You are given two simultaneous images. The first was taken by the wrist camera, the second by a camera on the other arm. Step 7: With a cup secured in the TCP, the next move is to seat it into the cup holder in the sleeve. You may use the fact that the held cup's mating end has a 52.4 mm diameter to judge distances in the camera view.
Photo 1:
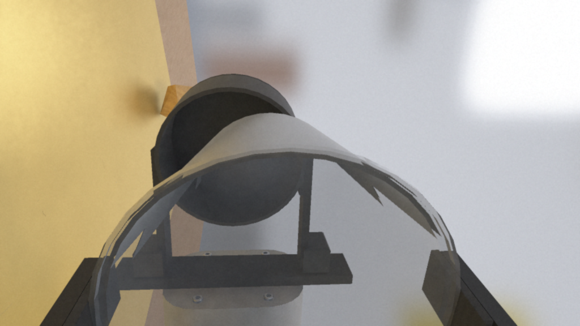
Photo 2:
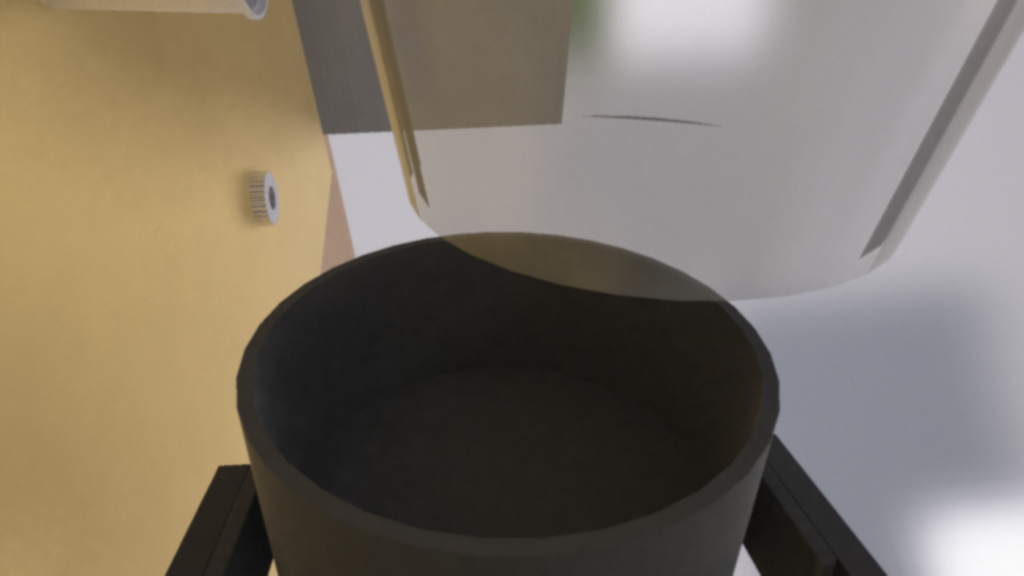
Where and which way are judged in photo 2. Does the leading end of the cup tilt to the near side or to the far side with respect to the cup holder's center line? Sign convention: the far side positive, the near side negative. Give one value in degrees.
0
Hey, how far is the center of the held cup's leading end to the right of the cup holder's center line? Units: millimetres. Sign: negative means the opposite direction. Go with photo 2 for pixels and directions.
14.3
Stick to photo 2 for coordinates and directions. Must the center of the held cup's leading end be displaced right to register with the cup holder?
no
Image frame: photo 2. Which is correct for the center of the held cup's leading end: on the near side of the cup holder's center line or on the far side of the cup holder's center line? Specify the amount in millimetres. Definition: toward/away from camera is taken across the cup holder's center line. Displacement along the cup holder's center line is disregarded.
far side, 4.1 mm
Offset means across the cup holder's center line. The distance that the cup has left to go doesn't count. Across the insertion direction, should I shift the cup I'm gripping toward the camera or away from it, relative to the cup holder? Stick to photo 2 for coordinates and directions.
I should shift it toward the camera.
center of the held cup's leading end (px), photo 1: [269, 180]
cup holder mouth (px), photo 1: [232, 162]
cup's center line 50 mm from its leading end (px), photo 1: [278, 266]
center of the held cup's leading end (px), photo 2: [642, 182]
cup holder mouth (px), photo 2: [509, 338]
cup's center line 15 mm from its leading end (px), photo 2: [659, 42]
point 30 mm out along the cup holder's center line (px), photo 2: [513, 92]
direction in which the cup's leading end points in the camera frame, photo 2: [-0.02, 0.87, 0.49]
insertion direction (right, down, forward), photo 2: [-0.02, 0.87, 0.49]
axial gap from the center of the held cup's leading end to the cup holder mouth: 19.7 mm
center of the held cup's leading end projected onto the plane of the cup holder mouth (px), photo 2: [624, 329]
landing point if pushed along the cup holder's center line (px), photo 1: [267, 160]
